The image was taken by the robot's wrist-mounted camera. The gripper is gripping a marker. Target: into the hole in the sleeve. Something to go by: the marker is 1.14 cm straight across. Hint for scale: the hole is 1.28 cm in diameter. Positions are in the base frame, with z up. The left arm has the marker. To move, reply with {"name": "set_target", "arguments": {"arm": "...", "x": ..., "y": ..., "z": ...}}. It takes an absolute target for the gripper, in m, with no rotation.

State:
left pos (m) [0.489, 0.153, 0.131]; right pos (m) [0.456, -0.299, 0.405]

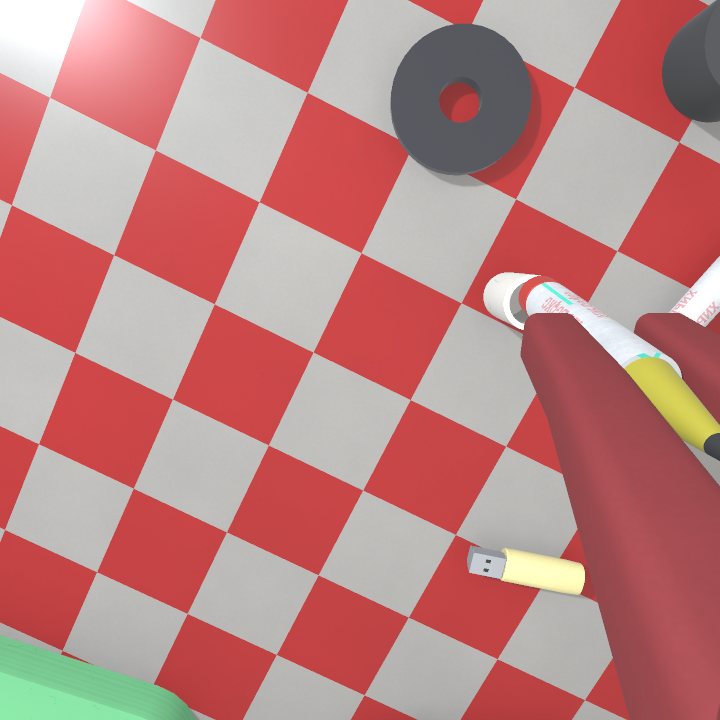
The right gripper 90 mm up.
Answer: {"name": "set_target", "arguments": {"arm": "right", "x": 0.456, "y": -0.299, "z": 0.495}}
